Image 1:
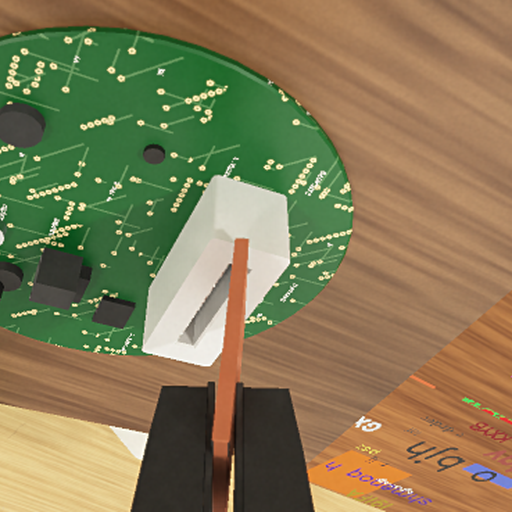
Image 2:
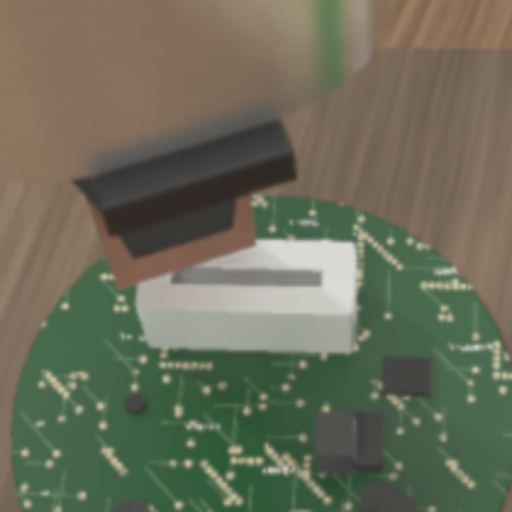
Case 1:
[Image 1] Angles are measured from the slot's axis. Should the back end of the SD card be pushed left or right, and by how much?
Right, 5°
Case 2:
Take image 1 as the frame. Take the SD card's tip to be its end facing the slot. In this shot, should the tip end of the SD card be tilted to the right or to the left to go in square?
It should be tilted to the left.
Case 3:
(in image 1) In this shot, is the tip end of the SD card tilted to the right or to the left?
It's tilted to the right.
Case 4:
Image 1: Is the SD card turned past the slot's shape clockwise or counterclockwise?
counterclockwise
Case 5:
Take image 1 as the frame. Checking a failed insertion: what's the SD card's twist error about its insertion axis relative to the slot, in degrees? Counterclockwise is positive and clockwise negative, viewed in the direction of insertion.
22°
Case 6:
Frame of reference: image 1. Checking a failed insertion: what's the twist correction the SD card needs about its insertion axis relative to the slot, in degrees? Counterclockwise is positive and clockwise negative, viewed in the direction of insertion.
-22°
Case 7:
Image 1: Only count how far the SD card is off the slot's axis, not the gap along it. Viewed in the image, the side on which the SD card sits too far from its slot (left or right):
Right
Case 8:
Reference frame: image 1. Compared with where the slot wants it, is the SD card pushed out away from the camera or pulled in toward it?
Pulled in
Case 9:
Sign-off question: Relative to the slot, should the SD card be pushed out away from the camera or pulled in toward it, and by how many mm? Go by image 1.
Out away from the camera, 8.8 mm
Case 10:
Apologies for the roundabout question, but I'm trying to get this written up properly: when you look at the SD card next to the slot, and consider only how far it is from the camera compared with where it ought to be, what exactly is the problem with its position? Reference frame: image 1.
It's too close to the camera
